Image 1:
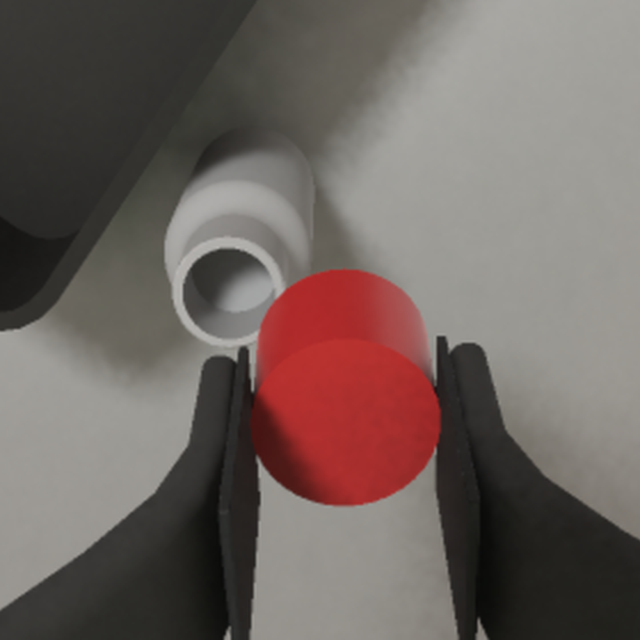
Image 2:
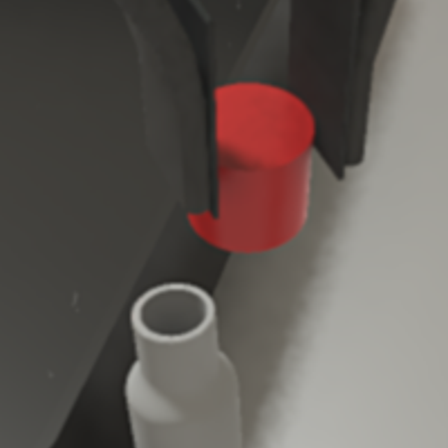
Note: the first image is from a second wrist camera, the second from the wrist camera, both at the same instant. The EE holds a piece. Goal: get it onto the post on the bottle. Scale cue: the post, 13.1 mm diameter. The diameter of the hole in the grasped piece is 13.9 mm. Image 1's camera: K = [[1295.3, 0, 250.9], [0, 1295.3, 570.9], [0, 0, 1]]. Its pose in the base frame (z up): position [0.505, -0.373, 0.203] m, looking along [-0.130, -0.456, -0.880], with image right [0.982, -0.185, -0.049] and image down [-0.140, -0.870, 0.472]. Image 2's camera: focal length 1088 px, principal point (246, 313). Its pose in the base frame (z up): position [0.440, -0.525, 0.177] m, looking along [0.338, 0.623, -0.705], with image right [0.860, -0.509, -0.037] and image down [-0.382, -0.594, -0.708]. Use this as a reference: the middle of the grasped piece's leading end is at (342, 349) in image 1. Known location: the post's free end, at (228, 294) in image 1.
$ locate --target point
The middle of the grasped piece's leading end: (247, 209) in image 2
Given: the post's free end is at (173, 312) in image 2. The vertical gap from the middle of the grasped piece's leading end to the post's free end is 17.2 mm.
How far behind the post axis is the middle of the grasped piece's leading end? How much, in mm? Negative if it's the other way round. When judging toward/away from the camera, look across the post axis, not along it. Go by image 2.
2.8
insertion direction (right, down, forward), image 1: [0.05, -0.47, 0.88]
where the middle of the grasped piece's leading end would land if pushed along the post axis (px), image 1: (340, 301)
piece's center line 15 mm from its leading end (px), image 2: (249, 133)
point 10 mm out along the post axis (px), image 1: (222, 320)
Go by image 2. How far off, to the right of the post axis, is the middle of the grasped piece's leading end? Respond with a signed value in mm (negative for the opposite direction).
12.6
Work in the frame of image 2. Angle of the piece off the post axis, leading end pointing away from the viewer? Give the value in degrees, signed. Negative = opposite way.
6.7
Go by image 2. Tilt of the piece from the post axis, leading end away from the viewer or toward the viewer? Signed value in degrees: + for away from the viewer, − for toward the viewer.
6.7
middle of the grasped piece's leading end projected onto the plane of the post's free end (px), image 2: (251, 293)
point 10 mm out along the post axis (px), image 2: (167, 265)
